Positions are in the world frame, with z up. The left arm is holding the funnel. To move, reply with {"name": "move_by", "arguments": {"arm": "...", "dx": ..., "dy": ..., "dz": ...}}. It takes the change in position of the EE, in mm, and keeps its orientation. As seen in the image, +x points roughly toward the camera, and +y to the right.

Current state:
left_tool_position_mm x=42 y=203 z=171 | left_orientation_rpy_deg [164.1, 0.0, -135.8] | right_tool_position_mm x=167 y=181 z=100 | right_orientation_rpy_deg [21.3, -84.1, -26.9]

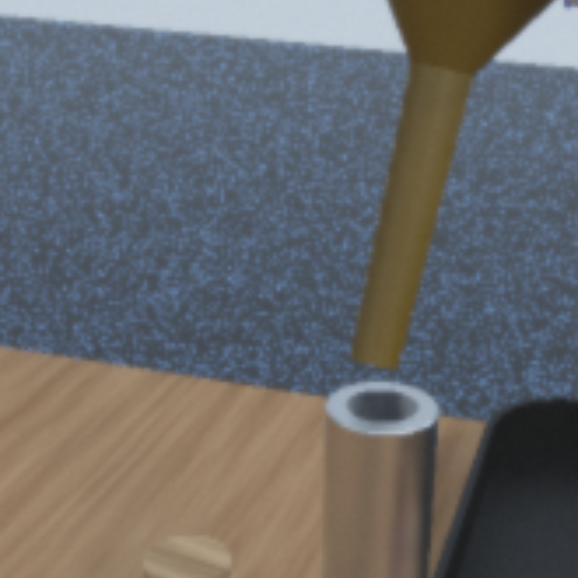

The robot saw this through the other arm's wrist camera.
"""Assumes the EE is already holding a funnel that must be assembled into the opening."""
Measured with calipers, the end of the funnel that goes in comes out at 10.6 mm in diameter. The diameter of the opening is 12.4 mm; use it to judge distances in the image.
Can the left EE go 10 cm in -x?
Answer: {"name": "move_by", "arguments": {"arm": "left", "dx": -100, "dy": 0, "dz": 0}}
